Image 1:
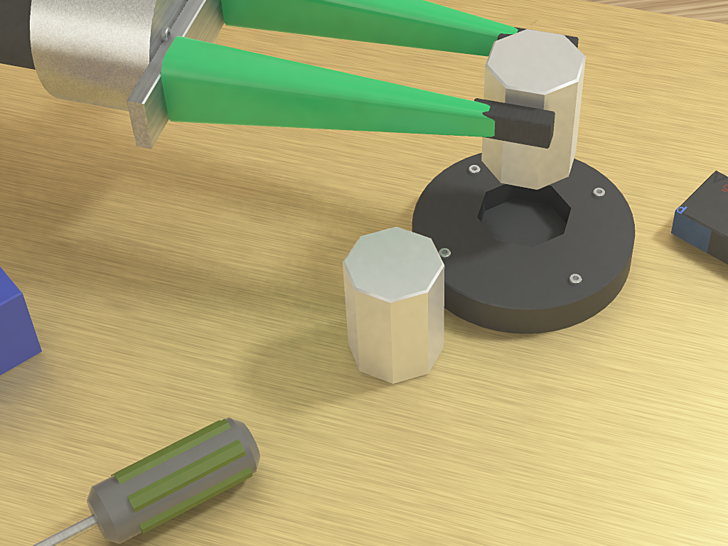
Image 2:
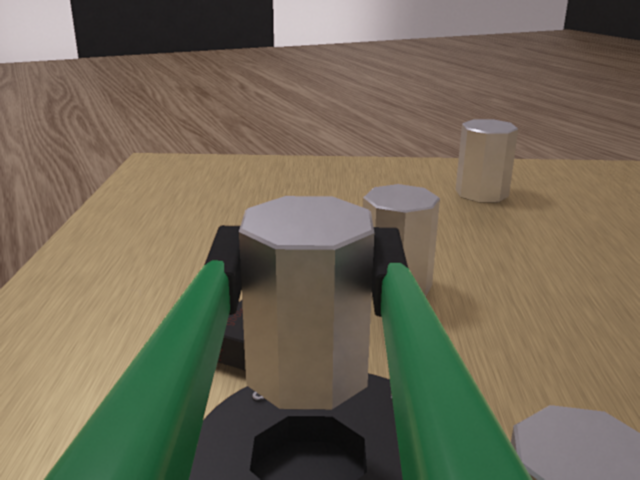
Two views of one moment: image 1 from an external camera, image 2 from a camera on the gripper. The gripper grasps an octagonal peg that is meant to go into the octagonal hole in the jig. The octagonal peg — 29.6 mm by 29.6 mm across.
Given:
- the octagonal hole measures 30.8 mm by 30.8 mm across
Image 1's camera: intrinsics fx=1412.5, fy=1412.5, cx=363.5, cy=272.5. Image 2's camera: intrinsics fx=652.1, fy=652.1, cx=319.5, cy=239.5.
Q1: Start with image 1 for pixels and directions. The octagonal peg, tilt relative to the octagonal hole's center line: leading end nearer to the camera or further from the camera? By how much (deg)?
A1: 0°
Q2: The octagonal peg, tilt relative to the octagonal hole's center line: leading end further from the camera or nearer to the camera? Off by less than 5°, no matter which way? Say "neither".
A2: neither
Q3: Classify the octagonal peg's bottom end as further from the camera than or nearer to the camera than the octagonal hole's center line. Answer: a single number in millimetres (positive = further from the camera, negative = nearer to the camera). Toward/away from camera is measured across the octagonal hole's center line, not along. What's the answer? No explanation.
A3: 0.3
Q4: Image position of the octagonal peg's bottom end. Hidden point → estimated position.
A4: (528, 157)
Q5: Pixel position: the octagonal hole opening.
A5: (524, 212)
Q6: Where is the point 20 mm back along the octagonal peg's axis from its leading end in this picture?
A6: (531, 113)
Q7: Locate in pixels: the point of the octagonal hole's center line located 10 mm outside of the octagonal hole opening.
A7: (525, 192)
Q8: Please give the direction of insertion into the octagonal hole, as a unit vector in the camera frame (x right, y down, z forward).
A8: [0.04, 0.66, 0.75]
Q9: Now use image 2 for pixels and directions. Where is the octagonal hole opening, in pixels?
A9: (308, 453)
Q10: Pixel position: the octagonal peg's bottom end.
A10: (307, 373)
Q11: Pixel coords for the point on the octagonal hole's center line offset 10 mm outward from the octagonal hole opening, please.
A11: (308, 424)
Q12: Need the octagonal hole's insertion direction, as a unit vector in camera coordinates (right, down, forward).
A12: [-0.01, 0.91, 0.42]
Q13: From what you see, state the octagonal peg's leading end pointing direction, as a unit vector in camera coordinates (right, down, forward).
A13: [-0.01, 0.91, 0.42]
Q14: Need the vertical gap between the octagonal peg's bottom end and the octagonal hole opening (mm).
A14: 26.4 mm
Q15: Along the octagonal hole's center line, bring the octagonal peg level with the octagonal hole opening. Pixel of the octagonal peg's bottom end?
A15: (307, 453)
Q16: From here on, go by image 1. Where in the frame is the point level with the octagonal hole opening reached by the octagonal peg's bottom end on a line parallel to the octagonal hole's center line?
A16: (524, 211)
